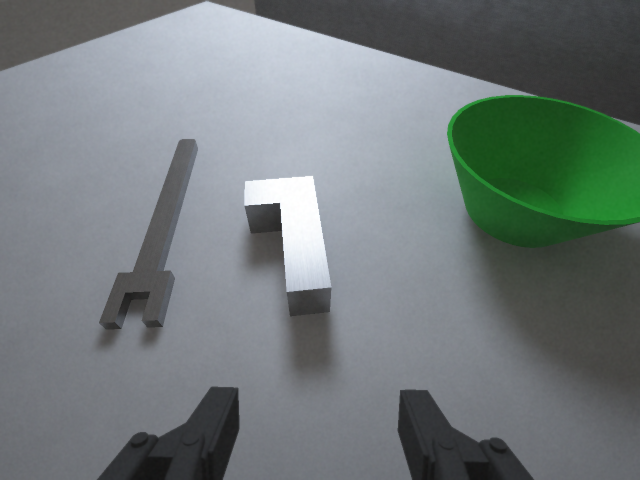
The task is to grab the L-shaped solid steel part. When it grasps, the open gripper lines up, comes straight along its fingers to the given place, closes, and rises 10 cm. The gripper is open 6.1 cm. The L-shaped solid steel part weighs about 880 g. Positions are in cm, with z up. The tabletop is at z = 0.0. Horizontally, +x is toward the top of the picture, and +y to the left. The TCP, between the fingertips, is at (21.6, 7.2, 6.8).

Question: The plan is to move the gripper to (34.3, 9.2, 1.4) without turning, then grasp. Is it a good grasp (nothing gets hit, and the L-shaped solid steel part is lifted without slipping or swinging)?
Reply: Yes.
